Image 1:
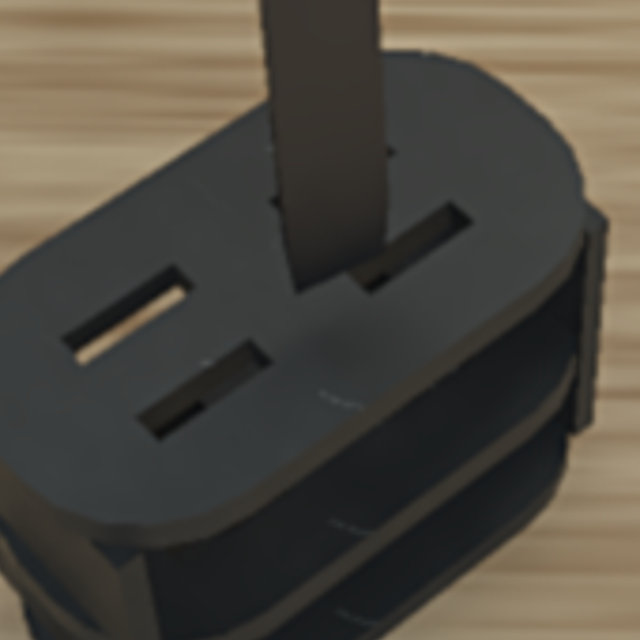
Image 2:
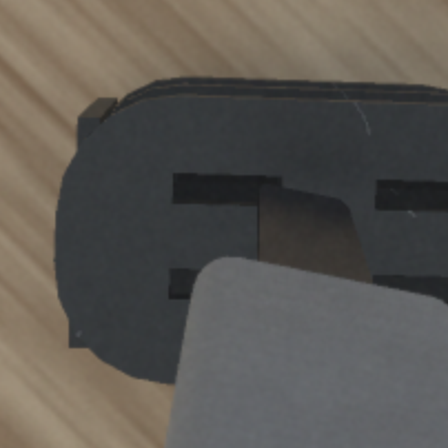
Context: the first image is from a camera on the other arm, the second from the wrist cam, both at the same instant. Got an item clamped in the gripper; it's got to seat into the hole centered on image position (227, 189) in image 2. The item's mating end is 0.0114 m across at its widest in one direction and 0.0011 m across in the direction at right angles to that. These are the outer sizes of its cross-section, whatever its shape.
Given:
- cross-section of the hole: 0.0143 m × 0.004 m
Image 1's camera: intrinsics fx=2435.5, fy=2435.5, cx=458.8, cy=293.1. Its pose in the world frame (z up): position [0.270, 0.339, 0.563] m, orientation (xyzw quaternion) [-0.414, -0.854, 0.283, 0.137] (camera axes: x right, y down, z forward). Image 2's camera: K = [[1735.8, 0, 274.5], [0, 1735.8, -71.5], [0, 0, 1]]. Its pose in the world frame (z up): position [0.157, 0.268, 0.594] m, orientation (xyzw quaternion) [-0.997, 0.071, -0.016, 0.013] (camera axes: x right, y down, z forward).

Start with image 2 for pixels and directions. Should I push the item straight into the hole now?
Not yet. Roll the item 10° counterclockwise, as seen from its back end. Shift the item 9.5 mm left. Then push it straight in.
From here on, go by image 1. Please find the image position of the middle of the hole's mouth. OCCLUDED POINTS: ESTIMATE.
[410, 247]
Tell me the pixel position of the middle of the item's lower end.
[340, 272]
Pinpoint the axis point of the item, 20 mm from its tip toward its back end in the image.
[329, 135]
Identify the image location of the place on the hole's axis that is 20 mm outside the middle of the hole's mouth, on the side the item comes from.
[407, 118]
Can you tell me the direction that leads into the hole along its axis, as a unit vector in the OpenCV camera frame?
[0.00, 0.60, 0.80]
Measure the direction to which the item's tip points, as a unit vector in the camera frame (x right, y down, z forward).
[0.01, 0.63, 0.78]
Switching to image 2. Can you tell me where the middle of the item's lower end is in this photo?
[301, 193]
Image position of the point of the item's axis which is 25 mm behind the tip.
[307, 227]
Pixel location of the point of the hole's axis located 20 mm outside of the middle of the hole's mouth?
[228, 210]
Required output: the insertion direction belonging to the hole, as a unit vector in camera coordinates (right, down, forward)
[-0.03, 0.03, 1.00]
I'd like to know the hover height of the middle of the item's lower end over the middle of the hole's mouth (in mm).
4.4
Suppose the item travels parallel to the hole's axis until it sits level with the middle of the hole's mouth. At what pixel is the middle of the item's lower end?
[300, 188]
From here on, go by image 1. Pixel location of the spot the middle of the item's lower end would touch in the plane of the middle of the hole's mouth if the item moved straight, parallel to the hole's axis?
[341, 299]
